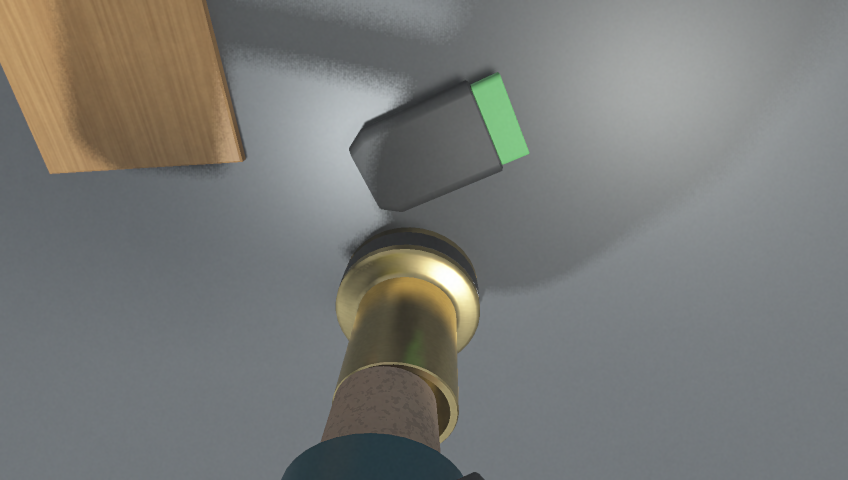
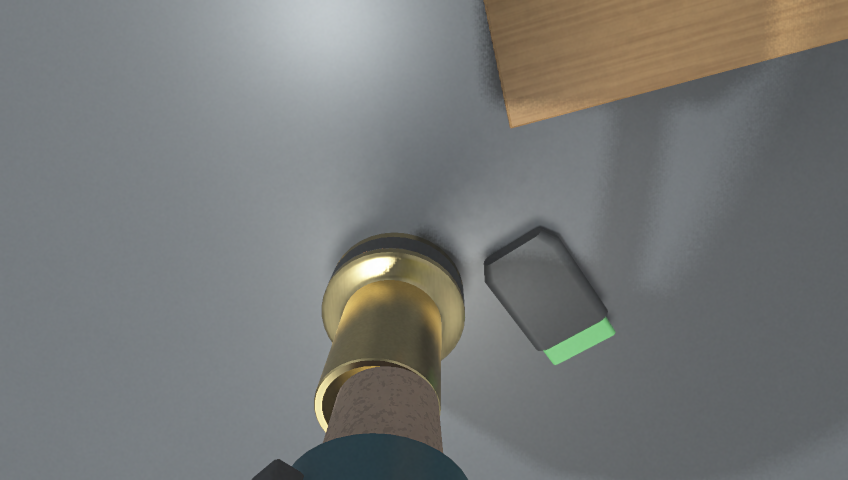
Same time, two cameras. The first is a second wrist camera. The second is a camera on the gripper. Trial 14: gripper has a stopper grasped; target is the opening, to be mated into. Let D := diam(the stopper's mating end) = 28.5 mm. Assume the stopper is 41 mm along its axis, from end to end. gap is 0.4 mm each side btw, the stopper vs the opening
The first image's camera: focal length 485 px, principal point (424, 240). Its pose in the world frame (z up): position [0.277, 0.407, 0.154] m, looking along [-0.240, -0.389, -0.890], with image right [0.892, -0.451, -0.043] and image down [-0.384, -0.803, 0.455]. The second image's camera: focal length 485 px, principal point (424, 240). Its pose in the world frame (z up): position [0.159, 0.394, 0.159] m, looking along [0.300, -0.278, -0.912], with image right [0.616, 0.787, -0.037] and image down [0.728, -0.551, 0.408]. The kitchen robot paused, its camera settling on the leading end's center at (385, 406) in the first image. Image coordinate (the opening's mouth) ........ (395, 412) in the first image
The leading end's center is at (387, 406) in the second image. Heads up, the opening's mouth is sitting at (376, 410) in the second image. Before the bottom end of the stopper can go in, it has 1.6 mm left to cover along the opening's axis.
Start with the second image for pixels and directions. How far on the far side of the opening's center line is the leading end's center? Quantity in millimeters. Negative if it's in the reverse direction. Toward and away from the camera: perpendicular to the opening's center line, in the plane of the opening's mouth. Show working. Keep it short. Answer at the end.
The second image: leading end at (387, 406), opening at (376, 410)
The first image: leading end at (385, 406), opening at (395, 412)
Let g be the gap along the axis, d the offset away from the second image's camera, and s the offset to the right in the second image
s ≈ 2.6 mm
In the second image it looks -1.4 mm out along the axis: 0.7 g + 0.72 d - 0.01 s = -1.4
In the first image it looks -2.7 mm across the axis (right is positive): 0.97 d + 0.23 s = -2.7
Solving: g = 1.5 mm, d = -3.4 mm
Answer: -3.4
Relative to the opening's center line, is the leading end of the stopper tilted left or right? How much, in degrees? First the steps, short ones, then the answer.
Leading end at (387, 406)
20 mm back along its center line: (380, 474)
If it were straight, that would be at (377, 472)
The difference has a component of 3.0 px right
At about 4.54 px/mm, that's 3.0 / 4.54 = 0.7 mm
Its tail end leans asin(0.7 / 20) = 2° that way, so its leading end points left
Answer: left, 2 degrees
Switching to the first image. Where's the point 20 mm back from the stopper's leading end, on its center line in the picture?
(378, 474)
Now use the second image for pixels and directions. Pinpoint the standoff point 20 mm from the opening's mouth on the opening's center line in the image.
(365, 475)
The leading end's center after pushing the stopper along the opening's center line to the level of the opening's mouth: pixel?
(388, 402)
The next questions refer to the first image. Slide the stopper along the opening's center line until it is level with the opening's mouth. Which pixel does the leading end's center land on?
(386, 402)
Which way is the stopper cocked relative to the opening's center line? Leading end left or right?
left
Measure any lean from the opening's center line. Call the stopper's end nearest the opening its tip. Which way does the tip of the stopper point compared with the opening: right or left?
Left
